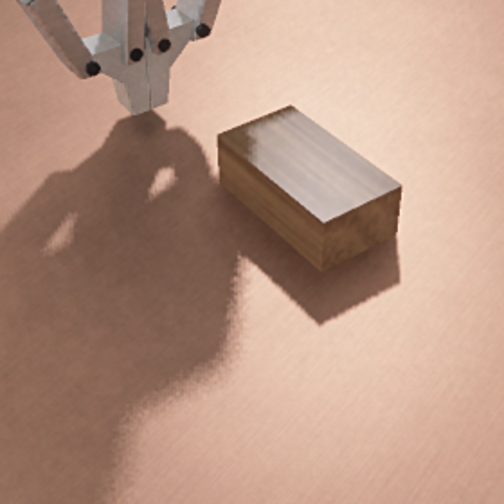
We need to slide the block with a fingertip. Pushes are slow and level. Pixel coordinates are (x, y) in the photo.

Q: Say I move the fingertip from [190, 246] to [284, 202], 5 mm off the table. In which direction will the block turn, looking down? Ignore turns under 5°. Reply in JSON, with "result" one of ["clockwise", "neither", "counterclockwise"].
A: {"result": "neither"}

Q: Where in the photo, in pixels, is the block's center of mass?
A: [305, 183]

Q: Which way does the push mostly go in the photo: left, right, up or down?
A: right
